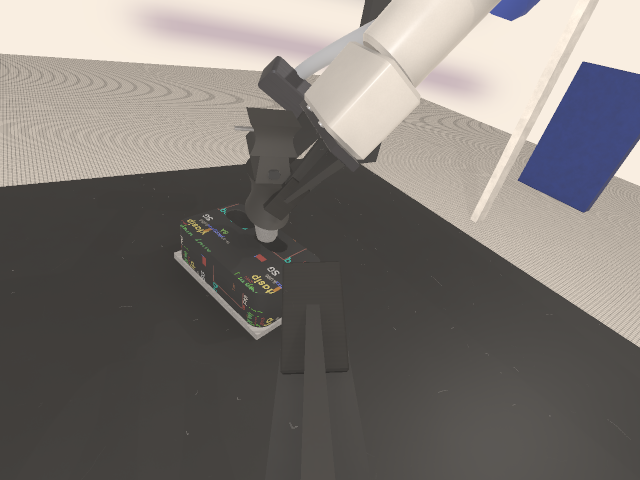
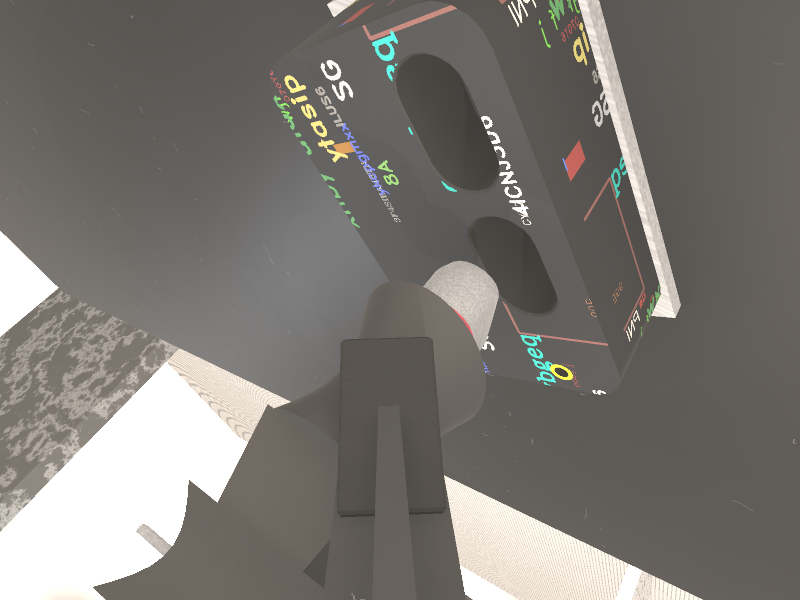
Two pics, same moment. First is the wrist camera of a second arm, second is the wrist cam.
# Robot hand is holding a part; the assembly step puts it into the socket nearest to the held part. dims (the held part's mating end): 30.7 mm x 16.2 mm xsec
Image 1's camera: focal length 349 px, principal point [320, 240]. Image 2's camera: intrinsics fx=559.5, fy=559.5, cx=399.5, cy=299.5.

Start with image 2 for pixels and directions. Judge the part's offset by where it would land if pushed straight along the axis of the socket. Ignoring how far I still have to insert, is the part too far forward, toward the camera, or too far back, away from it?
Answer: It's too far back.
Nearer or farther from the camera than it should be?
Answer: farther
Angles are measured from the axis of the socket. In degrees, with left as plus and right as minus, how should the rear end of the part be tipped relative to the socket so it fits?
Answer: -2.0°
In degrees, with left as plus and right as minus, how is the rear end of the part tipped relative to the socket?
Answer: +2.0°
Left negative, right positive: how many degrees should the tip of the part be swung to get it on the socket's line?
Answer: -2.0°
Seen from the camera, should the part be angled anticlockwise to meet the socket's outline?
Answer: Yes
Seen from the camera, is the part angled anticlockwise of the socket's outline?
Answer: No
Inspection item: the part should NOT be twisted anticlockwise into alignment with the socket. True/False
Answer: False
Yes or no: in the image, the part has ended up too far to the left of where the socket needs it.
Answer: Yes
